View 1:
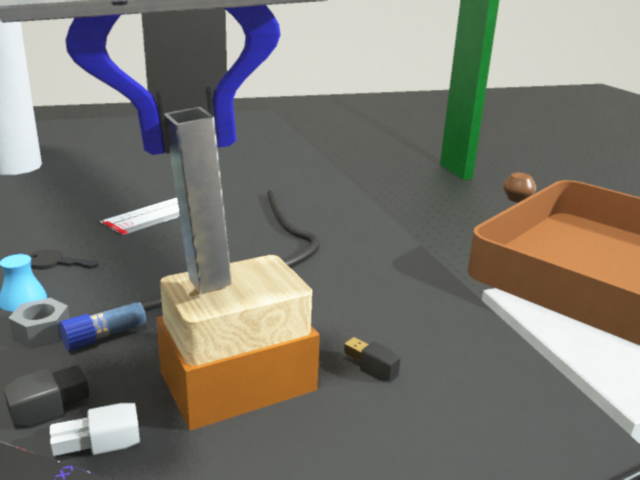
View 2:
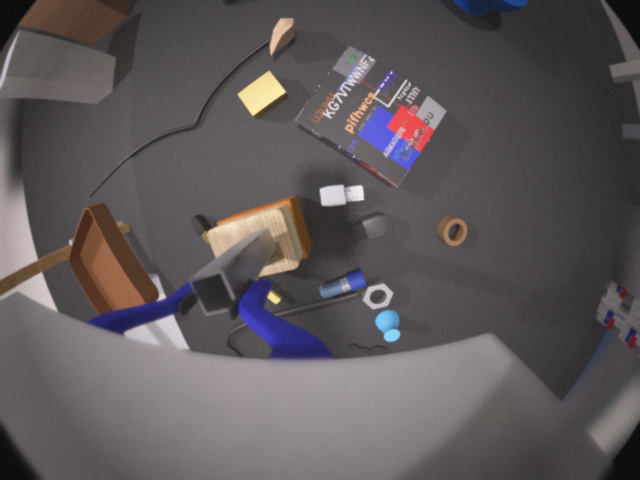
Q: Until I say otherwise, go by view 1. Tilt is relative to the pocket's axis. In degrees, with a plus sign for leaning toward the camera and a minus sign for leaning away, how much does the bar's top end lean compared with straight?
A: +4.2°
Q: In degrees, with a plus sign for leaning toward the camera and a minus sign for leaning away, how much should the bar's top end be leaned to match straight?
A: -4.2°
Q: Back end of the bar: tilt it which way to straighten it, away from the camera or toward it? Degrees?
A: Away from the camera, 4.2°
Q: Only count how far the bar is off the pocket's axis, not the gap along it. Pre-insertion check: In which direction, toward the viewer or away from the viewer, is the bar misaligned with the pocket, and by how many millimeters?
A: Toward the viewer, 11.9 mm
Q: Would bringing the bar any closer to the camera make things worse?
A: Yes
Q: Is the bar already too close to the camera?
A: Yes
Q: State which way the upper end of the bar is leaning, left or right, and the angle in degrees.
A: Left, 4.1 degrees
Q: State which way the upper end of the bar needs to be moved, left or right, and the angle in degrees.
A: Right, 4.1 degrees
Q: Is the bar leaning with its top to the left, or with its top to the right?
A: Top to the left
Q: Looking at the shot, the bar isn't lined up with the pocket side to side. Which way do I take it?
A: Left
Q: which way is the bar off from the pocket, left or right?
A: right
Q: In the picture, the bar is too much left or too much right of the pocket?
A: Too much right
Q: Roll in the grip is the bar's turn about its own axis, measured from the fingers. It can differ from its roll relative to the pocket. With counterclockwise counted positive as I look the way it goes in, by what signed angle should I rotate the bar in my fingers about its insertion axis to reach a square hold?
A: -15.9°
